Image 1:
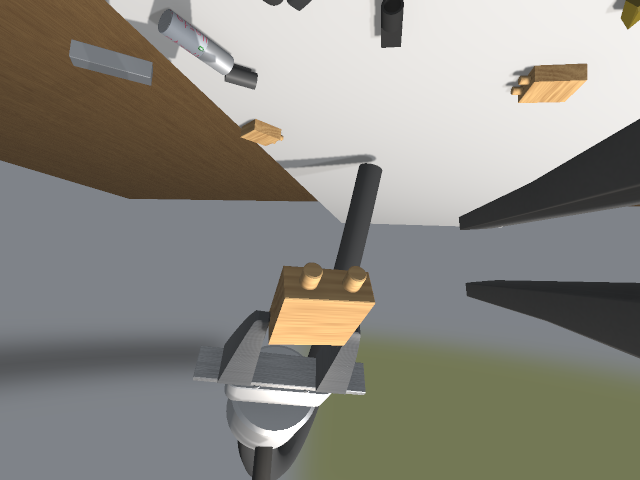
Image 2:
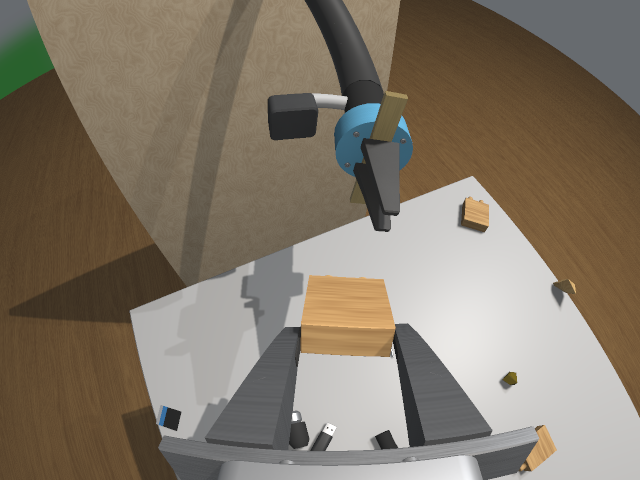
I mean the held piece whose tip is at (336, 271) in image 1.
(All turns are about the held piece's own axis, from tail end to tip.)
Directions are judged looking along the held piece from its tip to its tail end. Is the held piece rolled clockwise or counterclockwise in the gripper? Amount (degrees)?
Counterclockwise, 6 deg
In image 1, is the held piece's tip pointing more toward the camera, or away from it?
Toward
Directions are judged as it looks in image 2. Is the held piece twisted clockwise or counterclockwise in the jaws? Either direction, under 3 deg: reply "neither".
Clockwise
